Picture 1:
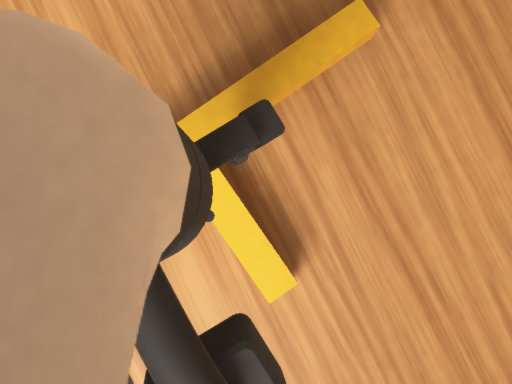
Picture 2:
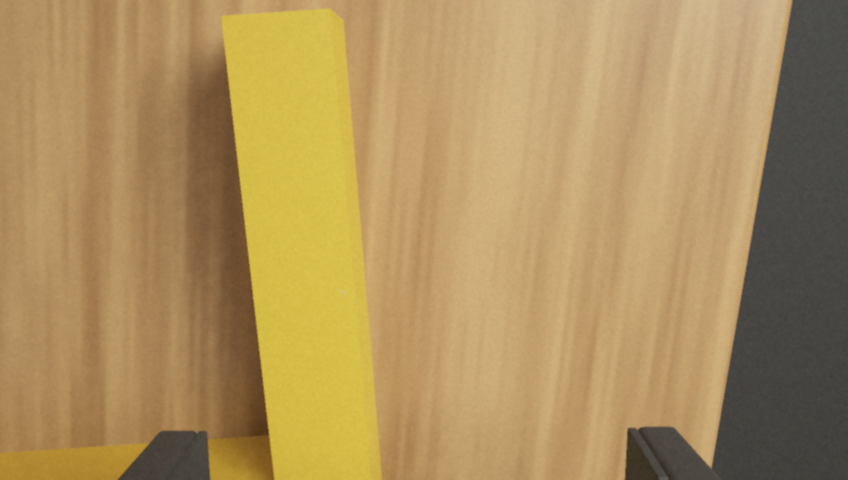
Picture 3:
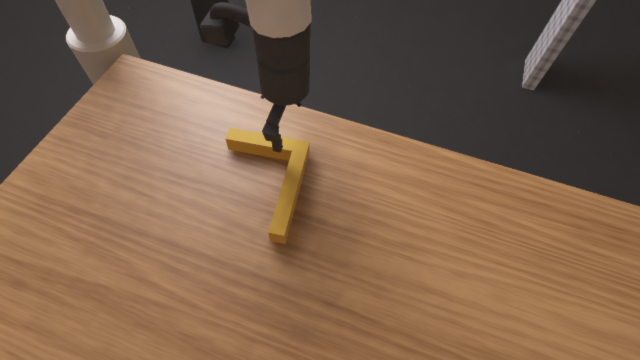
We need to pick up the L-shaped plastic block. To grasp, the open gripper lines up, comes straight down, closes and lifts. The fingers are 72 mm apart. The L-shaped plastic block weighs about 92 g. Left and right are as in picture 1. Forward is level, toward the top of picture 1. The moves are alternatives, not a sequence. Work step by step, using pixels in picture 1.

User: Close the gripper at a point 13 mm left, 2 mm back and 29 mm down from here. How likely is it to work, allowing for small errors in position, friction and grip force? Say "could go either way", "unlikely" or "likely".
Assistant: Open fingertips: (97, 233) and (207, 167)
Their height above the table: 10 mm
Way in: a finger hits the L-shaped plastic block at (202, 156).
Answer: unlikely

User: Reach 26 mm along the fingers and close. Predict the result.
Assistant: Open fingertips: (119, 230) and (230, 163)
Their height above the table: 13 mm
Way in: clear.
The fingers overlap it by 11 mm from their tips.
Width at the pads: 18 mm
Once gripped, the pads press on it head-on.
Weight: about 92 g
Center of mass: (255, 141), 35 mm horizontally from the middle of where it's gripped
The pads can hold that.
Answer: It's held firmly, and lifts cleanly.
